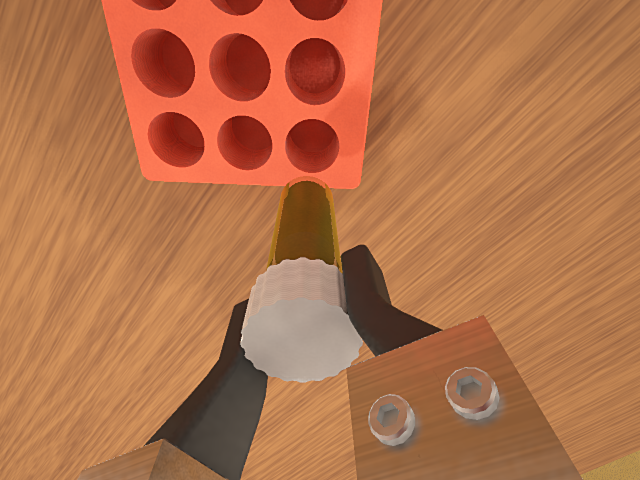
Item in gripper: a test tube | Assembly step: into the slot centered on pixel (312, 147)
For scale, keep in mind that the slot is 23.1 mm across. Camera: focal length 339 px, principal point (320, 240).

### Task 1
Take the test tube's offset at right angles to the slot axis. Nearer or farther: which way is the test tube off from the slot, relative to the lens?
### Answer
Farther

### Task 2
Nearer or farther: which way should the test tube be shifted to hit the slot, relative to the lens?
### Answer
Nearer
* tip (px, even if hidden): (306, 199)
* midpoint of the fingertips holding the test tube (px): (305, 286)
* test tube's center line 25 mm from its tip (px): (305, 234)
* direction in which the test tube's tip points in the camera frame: [-0.02, -0.52, 0.85]
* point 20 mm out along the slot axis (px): (312, 162)
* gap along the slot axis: 27.8 mm
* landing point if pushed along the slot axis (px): (307, 173)
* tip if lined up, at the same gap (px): (312, 169)
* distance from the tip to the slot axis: 11.8 mm
